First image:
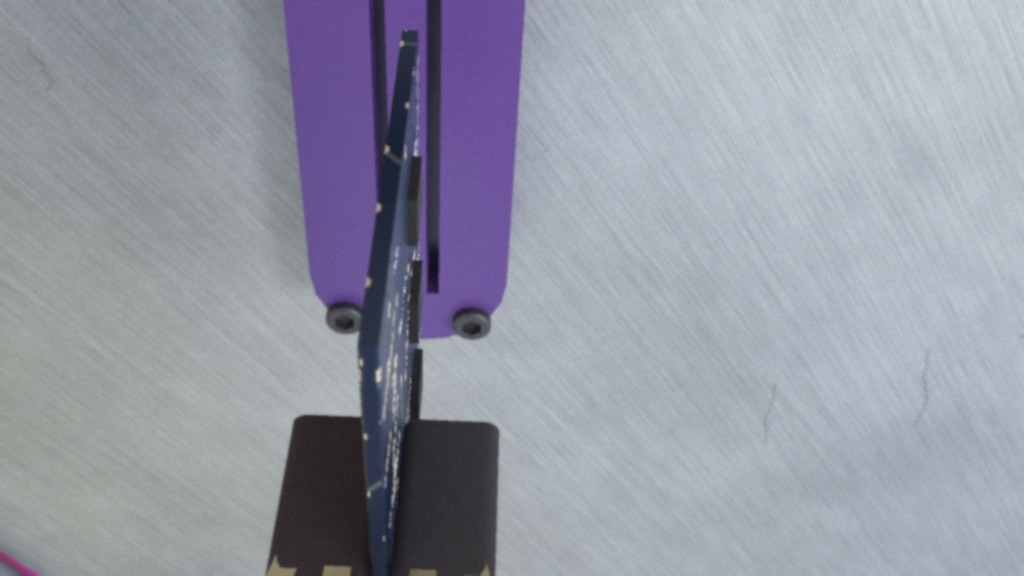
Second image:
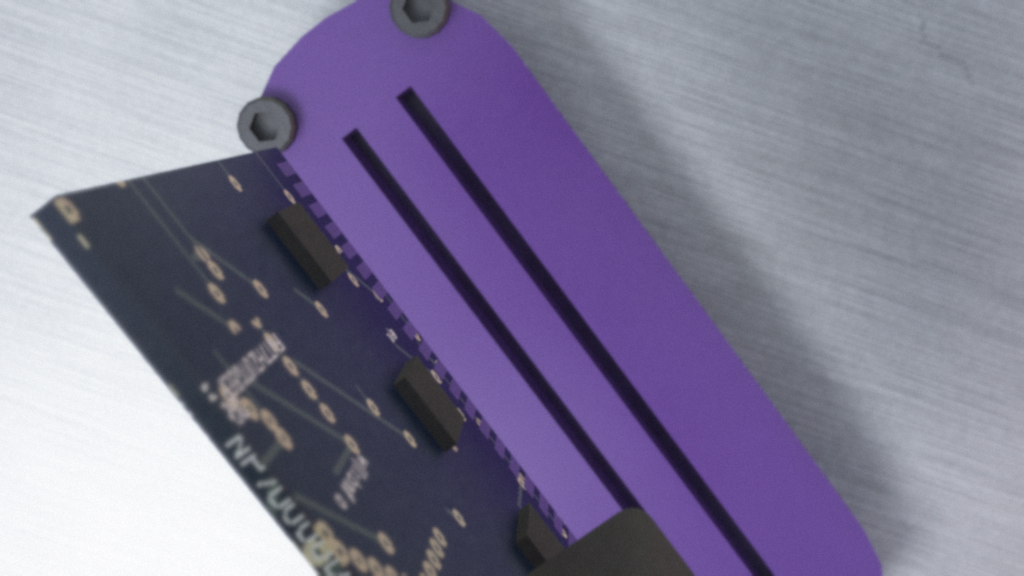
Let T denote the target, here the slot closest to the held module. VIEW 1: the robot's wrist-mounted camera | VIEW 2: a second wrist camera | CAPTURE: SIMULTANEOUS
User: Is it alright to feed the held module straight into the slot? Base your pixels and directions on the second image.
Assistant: Yes. It's lined up and straight, so guide it straight in.
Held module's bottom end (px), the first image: (413, 295)
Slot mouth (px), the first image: (433, 108)
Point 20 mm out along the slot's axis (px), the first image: (424, 198)
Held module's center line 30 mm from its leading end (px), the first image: (392, 500)
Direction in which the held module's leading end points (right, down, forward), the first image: [0.02, -0.70, 0.71]
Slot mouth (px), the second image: (549, 398)
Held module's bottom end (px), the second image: (546, 514)
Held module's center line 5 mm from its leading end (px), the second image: (546, 537)
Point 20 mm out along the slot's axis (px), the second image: (548, 451)
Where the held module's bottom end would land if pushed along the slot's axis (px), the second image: (550, 398)
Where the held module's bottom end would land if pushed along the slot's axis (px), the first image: (432, 108)
